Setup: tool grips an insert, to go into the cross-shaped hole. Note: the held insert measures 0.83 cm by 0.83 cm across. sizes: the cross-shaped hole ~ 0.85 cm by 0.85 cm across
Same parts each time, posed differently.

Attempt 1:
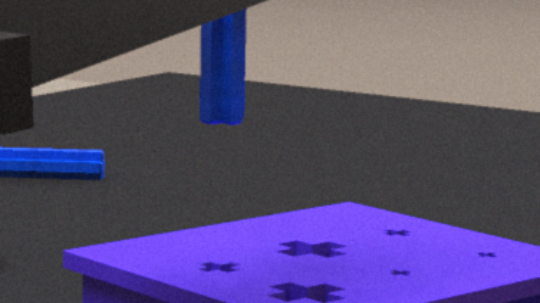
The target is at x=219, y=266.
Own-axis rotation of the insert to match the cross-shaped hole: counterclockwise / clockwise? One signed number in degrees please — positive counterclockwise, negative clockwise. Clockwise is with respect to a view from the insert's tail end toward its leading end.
0

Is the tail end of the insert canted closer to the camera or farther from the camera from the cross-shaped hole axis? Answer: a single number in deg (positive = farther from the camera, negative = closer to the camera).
0

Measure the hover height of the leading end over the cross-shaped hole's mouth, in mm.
27.2 mm

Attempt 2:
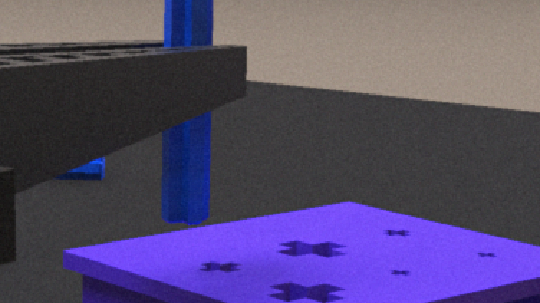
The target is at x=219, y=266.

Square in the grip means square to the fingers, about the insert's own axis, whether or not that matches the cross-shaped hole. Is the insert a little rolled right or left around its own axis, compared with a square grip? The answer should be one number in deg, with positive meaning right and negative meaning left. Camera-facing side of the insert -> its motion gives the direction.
-26

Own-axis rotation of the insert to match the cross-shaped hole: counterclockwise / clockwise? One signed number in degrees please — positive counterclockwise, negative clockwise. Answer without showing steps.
13

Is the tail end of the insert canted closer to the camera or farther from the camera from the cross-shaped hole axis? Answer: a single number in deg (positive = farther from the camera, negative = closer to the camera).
0

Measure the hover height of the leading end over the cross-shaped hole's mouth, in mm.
9.7 mm

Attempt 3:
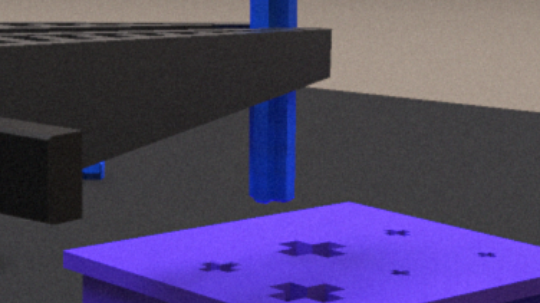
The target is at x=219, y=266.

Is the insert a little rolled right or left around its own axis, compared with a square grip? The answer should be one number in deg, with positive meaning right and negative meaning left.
7

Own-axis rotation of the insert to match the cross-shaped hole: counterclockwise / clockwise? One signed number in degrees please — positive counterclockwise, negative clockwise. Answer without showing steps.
-16

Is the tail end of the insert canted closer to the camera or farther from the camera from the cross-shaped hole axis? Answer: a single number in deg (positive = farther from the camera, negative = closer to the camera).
-2

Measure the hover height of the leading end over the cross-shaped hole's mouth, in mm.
11.6 mm

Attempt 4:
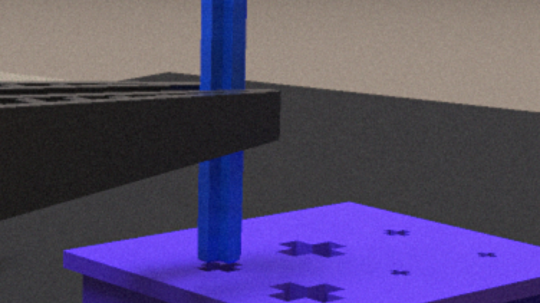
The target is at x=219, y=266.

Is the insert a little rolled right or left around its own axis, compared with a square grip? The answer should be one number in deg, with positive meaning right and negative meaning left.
0

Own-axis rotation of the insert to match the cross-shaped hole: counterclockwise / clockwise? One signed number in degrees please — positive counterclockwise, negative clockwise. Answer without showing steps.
0

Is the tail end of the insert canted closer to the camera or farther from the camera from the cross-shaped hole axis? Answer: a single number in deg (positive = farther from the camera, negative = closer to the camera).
0

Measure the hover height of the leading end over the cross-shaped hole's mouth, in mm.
1.4 mm

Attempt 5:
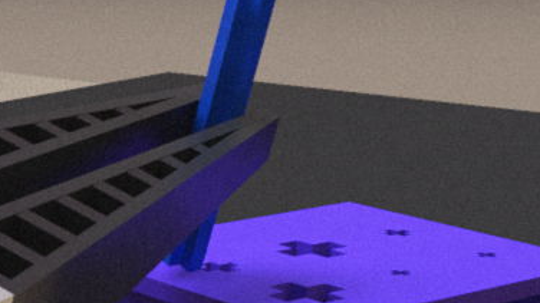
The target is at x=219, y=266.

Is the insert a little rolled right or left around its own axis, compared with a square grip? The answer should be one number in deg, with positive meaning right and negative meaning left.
-22

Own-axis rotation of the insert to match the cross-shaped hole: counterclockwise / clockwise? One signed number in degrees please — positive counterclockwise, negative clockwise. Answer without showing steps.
3

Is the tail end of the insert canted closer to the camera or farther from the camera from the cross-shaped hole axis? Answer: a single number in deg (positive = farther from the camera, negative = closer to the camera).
-16

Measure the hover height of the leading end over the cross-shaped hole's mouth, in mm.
2.1 mm

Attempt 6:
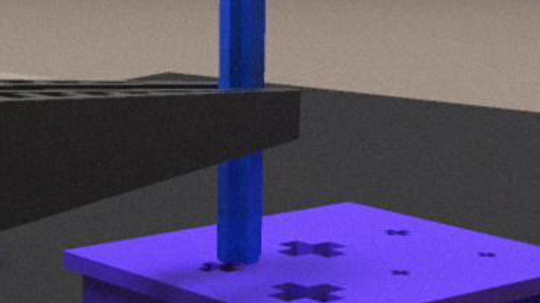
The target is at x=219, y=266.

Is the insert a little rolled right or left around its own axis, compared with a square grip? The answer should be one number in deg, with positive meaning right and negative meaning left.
-8

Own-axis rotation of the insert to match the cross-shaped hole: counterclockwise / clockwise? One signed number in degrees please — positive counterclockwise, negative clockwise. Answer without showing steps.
2

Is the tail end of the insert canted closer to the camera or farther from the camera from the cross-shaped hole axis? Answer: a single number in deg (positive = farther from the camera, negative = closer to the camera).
-2

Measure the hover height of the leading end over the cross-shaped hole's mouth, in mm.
1.2 mm

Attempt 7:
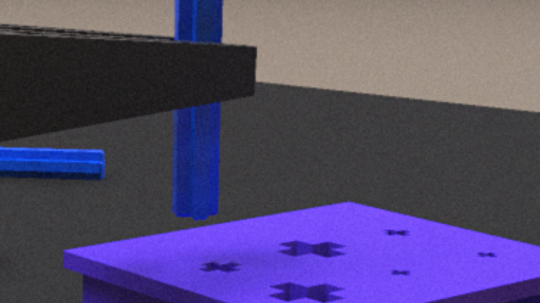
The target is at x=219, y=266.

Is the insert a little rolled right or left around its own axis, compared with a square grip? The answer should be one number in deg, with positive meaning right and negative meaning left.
-25

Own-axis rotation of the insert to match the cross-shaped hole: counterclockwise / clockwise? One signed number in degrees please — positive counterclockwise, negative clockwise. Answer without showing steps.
25

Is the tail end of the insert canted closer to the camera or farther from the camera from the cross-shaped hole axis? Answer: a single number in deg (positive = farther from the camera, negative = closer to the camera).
-4

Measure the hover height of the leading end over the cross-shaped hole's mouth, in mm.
8.7 mm

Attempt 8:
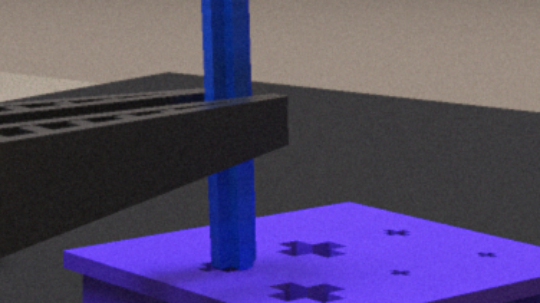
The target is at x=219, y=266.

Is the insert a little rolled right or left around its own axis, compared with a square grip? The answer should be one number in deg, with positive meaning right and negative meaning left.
-6

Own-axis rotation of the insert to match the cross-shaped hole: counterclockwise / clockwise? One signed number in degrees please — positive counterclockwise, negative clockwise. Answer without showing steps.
6

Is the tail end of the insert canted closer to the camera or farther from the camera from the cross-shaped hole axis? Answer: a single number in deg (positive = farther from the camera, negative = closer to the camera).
-5

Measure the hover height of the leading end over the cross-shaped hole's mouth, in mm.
0.5 mm
